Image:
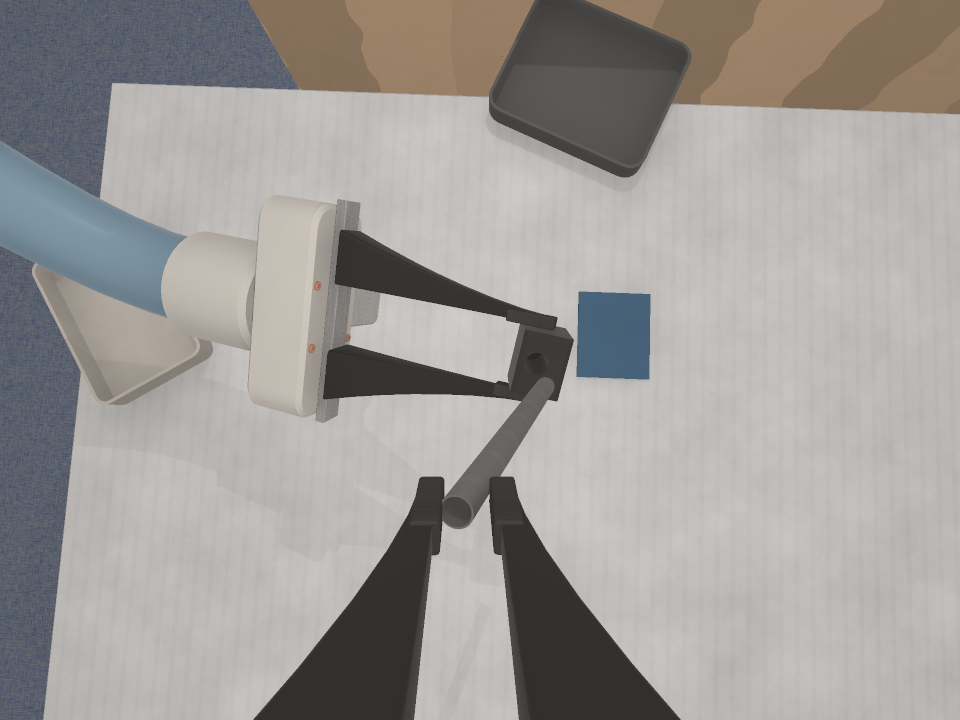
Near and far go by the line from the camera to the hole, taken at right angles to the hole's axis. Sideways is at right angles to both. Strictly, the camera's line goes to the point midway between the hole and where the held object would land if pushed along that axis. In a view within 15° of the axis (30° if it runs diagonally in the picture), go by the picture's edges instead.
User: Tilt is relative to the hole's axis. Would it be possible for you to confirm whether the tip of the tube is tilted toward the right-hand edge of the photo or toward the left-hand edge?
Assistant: It is tilted toward the right-hand edge.
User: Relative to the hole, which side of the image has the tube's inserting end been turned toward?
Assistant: Right
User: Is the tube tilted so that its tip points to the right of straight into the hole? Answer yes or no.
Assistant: yes
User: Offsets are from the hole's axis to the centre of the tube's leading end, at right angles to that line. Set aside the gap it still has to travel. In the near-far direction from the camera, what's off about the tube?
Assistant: It's too far from the camera.
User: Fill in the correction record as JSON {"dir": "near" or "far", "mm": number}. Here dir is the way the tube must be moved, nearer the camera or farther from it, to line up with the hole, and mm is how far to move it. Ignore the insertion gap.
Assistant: {"dir": "near", "mm": 5.1}
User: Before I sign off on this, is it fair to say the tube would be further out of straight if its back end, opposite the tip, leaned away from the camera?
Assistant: No
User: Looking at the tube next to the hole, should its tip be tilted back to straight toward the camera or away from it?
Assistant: Its tip should be tilted back toward the camera.
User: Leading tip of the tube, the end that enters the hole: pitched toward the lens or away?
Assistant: Away
